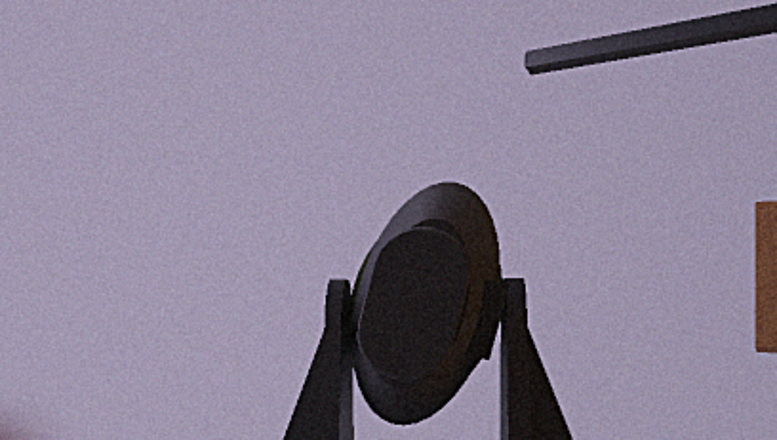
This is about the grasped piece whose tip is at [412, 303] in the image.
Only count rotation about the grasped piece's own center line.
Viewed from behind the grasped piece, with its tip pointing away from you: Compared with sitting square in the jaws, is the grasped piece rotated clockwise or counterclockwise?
Counterclockwise
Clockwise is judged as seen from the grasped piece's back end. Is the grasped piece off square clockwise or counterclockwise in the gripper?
Counterclockwise
